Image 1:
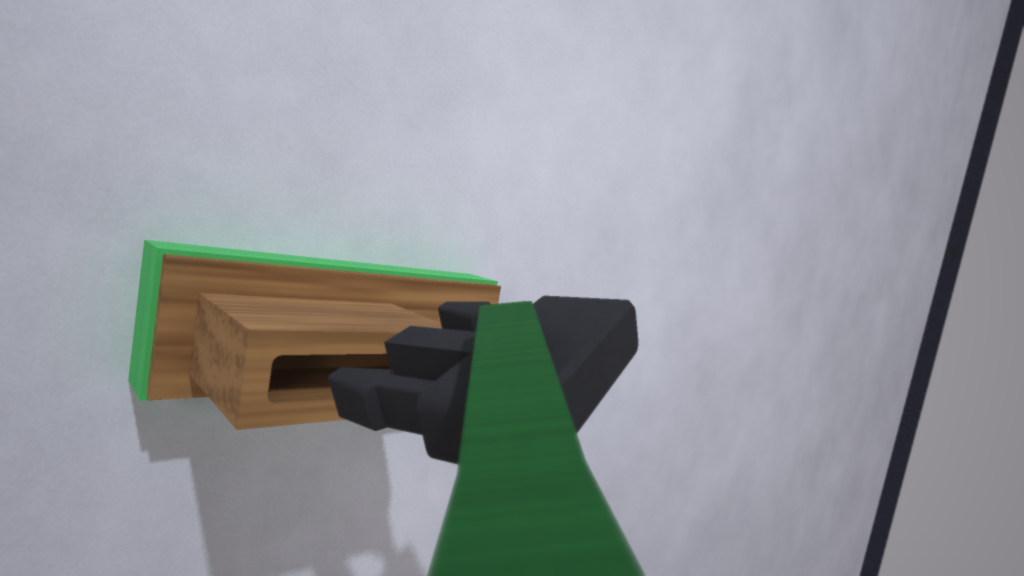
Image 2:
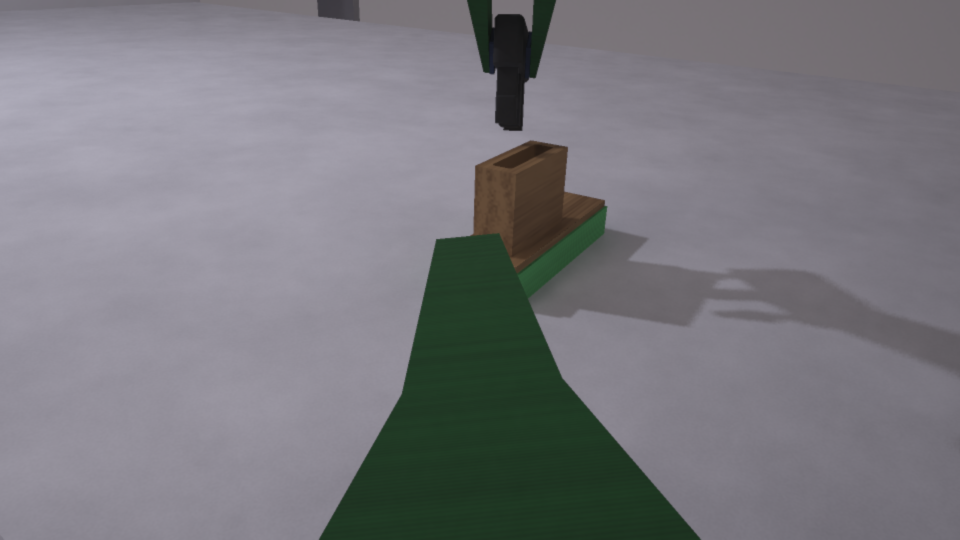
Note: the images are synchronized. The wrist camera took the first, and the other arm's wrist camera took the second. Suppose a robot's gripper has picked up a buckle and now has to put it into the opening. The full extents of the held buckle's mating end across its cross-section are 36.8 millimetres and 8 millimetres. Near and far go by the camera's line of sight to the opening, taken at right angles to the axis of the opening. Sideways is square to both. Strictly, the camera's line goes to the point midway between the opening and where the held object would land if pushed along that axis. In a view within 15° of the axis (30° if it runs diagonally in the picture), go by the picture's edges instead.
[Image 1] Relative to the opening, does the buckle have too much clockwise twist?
No.
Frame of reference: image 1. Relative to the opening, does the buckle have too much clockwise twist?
No.
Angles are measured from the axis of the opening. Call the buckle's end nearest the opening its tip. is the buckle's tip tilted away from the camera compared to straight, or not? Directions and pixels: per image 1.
no
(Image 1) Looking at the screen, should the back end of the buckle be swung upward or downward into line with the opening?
downward
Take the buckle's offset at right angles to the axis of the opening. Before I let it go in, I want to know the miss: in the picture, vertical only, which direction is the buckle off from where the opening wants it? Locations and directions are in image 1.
Up
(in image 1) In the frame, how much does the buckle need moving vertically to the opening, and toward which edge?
6.7 mm, toward the bottom edge
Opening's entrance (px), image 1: (366,375)
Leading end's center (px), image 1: (400,353)
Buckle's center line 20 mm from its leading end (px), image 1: (490,364)
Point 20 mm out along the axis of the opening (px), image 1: (420,409)
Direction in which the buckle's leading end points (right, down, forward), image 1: [-0.86, -0.04, 0.51]
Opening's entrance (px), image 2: (524,155)
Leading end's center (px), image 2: (509,127)
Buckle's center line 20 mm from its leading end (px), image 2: (511,75)
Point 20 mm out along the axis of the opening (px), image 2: (527,105)
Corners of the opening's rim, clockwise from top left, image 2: (491,164), (535,144), (554,147), (511,169)
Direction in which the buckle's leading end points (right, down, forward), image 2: [-0.04, 0.99, 0.12]
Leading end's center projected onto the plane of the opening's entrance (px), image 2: (508,152)
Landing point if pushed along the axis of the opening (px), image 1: (372,339)
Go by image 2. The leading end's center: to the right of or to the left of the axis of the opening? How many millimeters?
Left, 6.5 mm
